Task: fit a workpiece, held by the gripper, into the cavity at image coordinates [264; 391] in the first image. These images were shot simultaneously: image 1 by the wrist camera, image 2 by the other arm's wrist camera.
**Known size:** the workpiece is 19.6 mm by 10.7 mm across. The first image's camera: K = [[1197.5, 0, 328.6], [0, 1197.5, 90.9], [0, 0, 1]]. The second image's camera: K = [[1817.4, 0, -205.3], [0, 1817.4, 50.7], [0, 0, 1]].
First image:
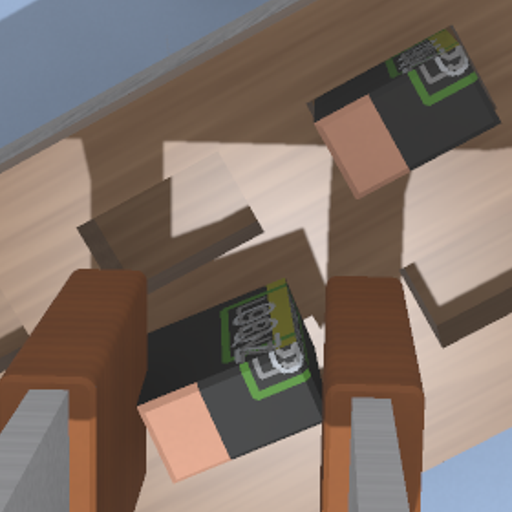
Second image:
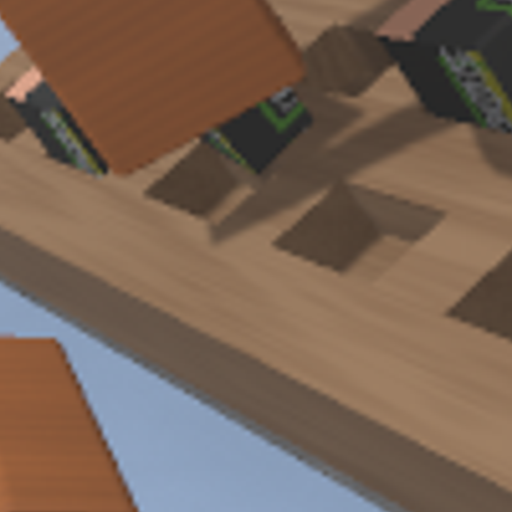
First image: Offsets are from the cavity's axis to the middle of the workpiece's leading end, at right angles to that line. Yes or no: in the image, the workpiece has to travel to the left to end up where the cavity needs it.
No
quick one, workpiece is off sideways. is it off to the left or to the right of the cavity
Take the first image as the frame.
to the left
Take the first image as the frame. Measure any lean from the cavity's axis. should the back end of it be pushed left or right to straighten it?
left
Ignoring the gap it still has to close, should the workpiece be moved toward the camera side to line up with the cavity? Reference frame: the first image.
No
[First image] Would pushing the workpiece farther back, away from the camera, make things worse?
No
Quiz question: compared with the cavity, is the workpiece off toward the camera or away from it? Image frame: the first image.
Toward it
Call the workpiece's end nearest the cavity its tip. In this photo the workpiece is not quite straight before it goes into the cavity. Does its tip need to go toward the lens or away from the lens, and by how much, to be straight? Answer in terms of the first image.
Away from the lens, 2°
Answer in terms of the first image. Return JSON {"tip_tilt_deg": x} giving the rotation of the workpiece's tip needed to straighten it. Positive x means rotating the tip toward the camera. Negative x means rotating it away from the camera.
{"tip_tilt_deg": -2}
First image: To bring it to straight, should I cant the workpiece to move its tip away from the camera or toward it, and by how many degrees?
Tip away from the camera, 2°
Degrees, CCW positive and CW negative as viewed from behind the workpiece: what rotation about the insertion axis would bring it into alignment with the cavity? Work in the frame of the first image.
7°
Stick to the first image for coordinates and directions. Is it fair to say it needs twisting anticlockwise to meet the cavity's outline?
Yes
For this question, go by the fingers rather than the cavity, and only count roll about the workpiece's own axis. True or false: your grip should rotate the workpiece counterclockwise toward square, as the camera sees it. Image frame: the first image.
False
